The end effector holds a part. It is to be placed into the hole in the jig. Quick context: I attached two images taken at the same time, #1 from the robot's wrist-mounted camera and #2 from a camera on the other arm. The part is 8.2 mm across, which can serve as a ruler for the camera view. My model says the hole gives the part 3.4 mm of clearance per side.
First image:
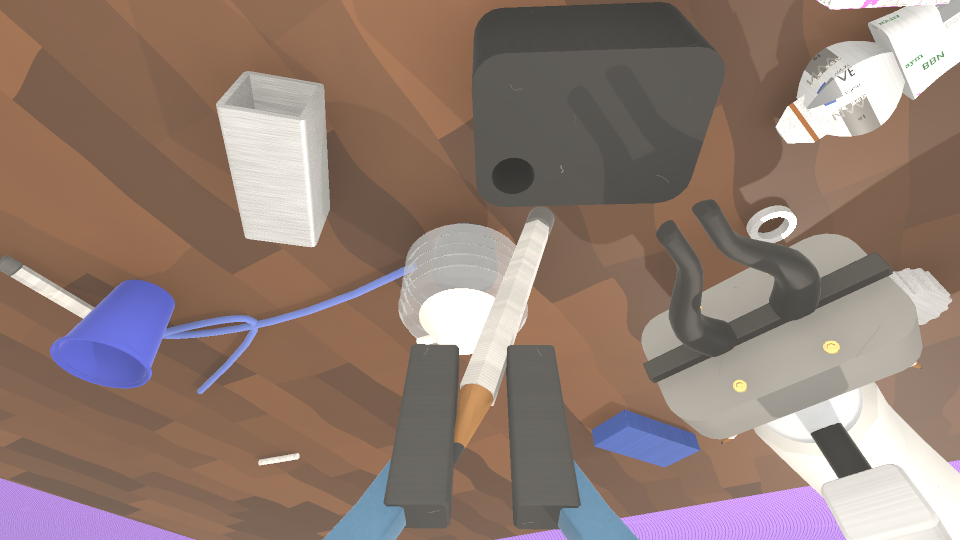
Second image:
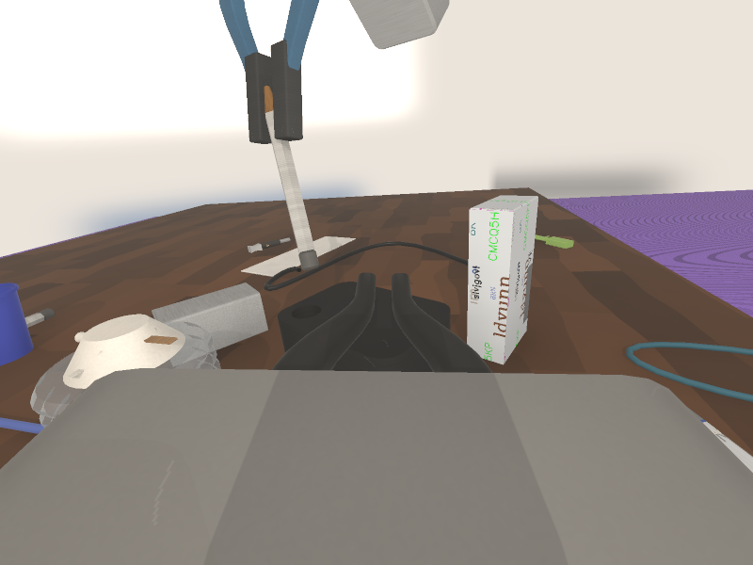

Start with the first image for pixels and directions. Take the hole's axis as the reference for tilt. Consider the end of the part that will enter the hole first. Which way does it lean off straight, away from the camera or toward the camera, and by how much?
Away from the camera, 9°
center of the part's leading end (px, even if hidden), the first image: [542, 216]
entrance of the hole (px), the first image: [513, 176]
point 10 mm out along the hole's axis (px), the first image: [514, 193]
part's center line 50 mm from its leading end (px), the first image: [502, 325]
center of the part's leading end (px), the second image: [311, 269]
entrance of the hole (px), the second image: [306, 311]
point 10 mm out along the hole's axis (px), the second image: [303, 293]
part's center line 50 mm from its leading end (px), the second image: [284, 160]
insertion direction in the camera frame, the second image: [0.07, 0.93, 0.37]
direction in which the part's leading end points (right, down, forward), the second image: [0.22, 0.97, 0.10]
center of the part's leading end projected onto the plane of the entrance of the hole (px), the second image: [318, 314]
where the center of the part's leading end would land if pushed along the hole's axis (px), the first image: [536, 173]
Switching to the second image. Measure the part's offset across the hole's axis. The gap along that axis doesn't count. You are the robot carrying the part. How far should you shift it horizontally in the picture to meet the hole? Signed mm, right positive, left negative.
-5.5 mm
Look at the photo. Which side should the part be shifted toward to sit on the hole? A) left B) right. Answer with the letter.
A
